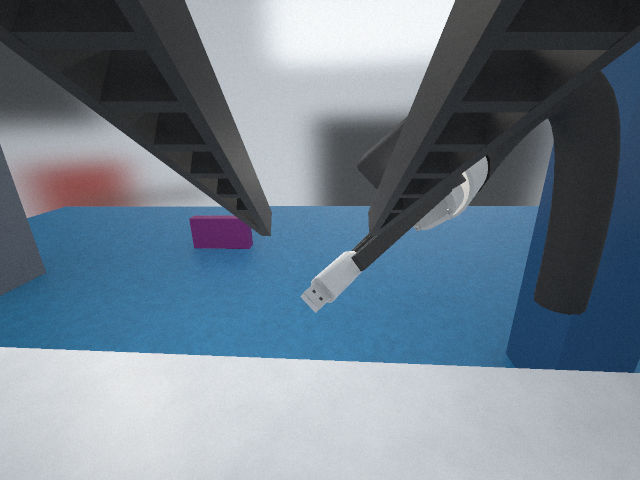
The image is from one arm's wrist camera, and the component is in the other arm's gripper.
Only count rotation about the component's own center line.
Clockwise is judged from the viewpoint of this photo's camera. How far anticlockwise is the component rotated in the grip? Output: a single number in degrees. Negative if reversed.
12
